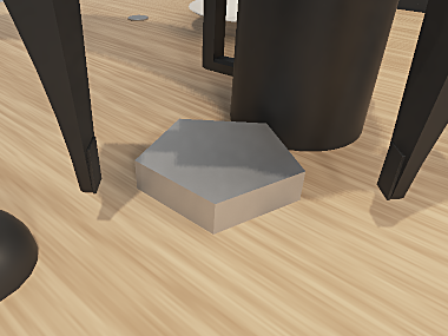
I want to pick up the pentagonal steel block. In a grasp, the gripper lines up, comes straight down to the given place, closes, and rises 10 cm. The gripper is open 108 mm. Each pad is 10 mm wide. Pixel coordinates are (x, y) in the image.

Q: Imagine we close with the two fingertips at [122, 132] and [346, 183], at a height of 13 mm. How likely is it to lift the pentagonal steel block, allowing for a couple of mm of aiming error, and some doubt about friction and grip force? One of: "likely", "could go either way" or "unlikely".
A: could go either way
